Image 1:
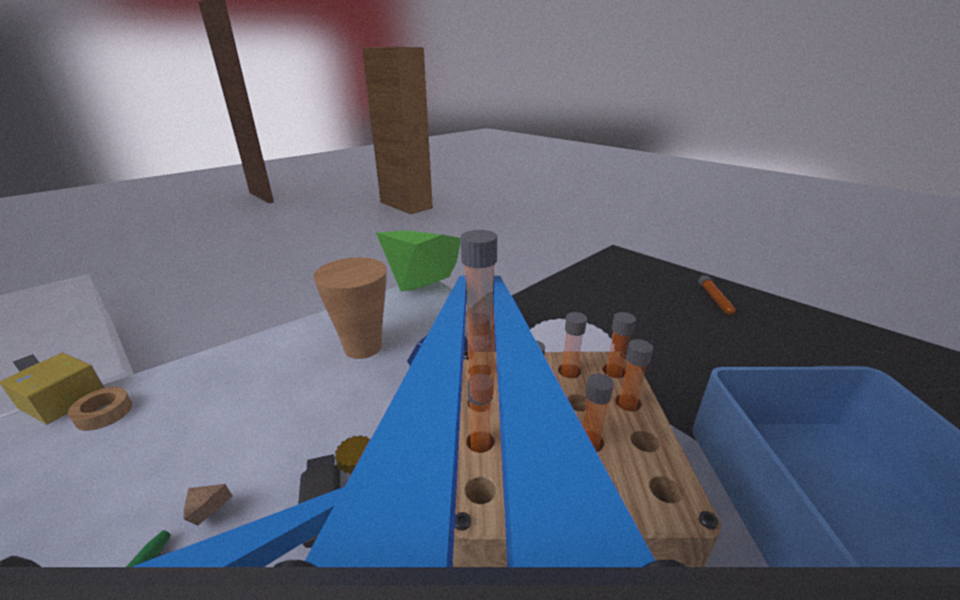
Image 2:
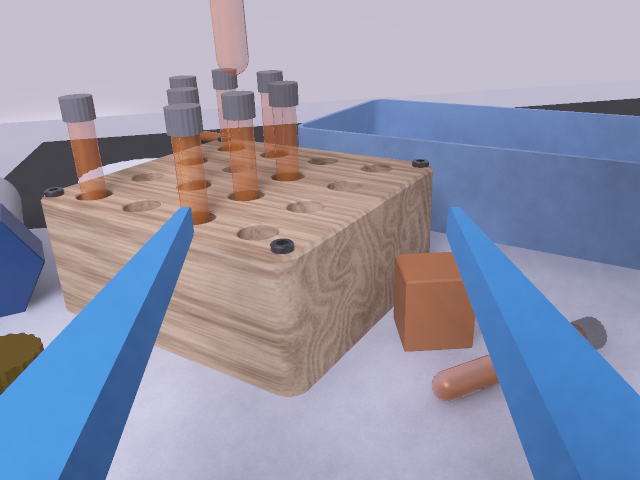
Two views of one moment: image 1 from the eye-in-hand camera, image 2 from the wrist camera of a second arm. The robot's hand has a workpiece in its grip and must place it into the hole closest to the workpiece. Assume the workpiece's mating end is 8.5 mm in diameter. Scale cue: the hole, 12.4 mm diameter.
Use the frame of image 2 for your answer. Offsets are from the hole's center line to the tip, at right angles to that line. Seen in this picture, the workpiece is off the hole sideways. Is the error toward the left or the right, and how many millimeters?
Toward the left, 2.8 mm
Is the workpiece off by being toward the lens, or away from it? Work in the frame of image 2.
Away from the lens, 3.2 mm.
